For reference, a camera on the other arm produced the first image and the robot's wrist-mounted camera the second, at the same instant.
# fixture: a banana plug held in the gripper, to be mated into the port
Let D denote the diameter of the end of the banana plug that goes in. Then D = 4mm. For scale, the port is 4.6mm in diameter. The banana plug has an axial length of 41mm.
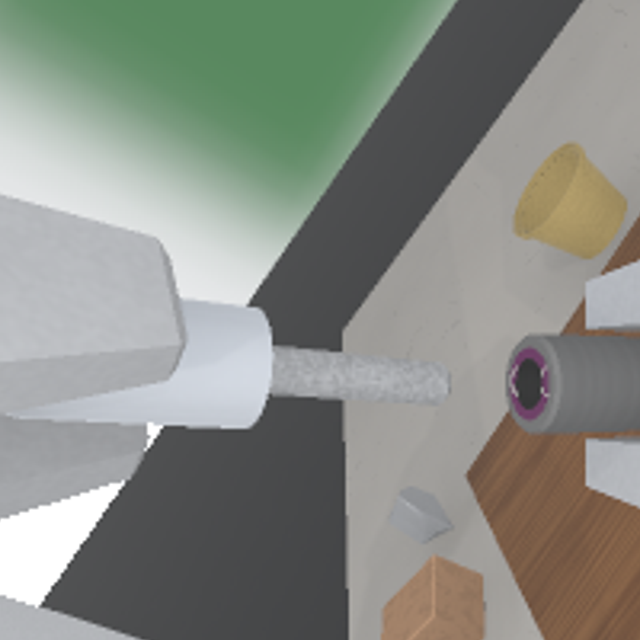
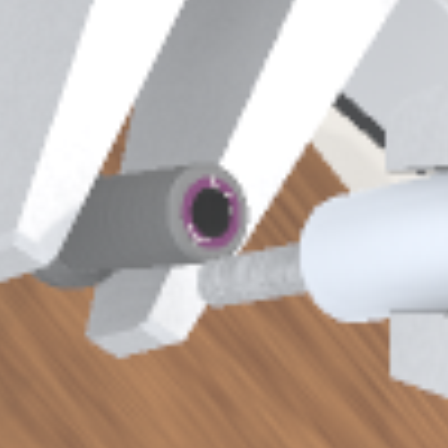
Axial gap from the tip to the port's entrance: 4.5 mm
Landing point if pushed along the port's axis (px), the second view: (178, 286)
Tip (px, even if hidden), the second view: (211, 284)
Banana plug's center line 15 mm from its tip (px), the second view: (324, 263)
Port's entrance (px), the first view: (529, 384)
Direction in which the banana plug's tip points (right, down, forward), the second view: [-0.74, 0.13, 0.66]
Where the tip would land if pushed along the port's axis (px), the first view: (486, 384)
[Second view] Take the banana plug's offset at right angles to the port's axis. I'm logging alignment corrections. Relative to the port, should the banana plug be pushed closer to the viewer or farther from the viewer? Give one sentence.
It should be pushed farther from the viewer.
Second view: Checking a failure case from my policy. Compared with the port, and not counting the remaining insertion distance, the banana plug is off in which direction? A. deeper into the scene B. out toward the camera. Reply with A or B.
B
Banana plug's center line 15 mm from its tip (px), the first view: (284, 370)
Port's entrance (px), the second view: (211, 212)
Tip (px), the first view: (443, 384)
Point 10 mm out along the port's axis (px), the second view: (286, 205)
